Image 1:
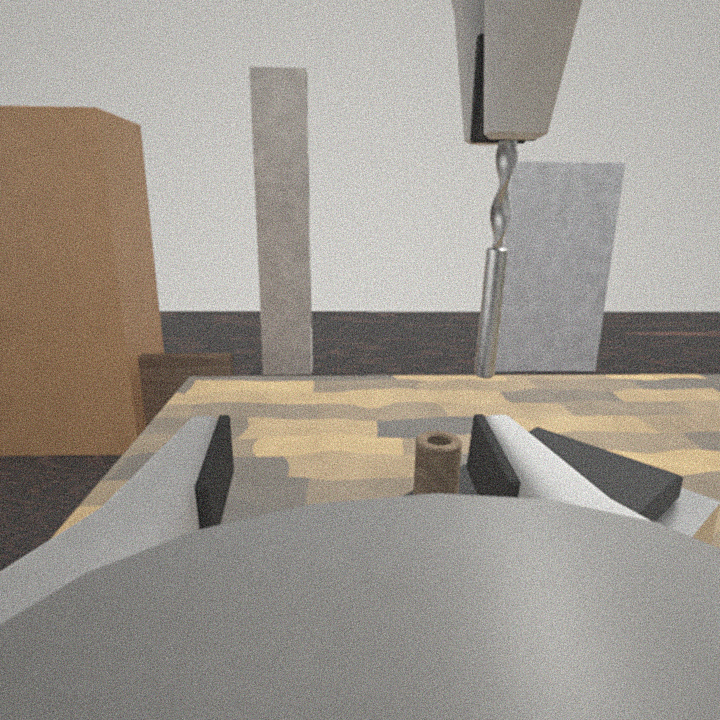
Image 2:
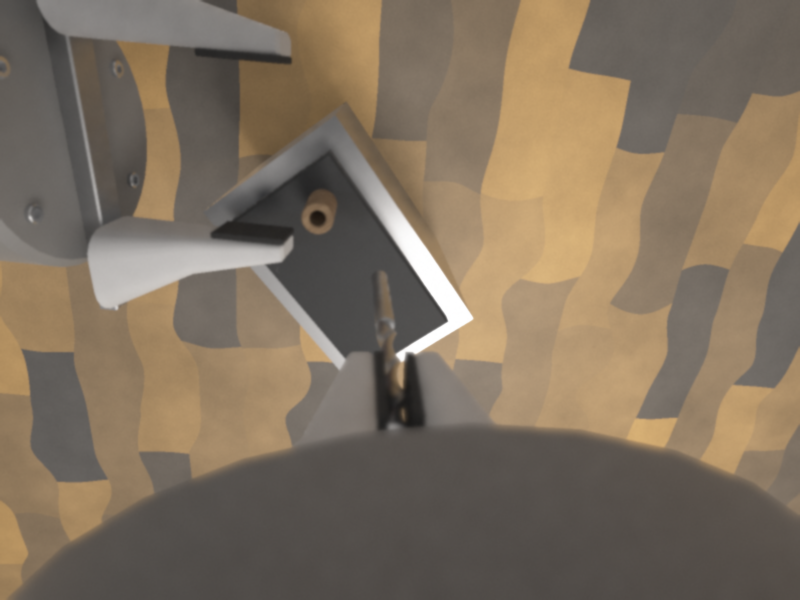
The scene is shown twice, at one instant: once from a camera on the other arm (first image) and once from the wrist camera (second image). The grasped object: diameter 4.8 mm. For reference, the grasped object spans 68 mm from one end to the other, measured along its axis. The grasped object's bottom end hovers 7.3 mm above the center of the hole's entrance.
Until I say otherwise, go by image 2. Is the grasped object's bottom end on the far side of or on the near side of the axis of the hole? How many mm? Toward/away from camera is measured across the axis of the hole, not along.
14 mm to the far side
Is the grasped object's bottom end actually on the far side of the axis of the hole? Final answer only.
Yes
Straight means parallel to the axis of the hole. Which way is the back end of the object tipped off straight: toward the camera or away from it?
The back end is tipped away from the camera.
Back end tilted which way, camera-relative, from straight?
Away from the camera.
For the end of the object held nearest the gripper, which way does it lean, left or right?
right
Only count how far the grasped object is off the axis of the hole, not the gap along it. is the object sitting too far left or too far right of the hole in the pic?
too far right
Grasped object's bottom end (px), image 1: (484, 376)
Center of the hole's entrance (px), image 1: (438, 439)
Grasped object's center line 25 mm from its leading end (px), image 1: (494, 273)
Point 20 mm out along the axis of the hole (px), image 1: (444, 347)
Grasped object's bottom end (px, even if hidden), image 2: (379, 277)
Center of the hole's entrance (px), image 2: (317, 218)
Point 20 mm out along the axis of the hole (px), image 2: (310, 238)
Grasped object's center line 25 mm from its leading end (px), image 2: (384, 315)
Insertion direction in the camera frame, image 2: [-0.07, -0.41, 0.91]
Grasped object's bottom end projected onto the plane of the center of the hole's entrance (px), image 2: (378, 268)
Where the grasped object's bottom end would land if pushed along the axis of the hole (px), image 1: (481, 404)
